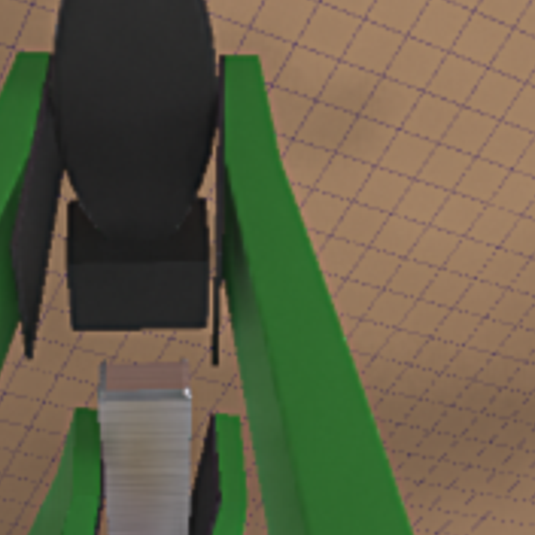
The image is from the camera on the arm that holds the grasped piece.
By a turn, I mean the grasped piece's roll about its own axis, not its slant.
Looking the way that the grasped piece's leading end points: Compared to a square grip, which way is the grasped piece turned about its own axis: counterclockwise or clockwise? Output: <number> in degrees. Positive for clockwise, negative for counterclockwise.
-5

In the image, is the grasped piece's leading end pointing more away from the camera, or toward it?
Away

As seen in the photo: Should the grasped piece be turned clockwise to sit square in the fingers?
Yes

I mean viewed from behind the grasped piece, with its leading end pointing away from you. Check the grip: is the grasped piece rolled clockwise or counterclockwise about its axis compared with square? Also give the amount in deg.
Counterclockwise, 5°
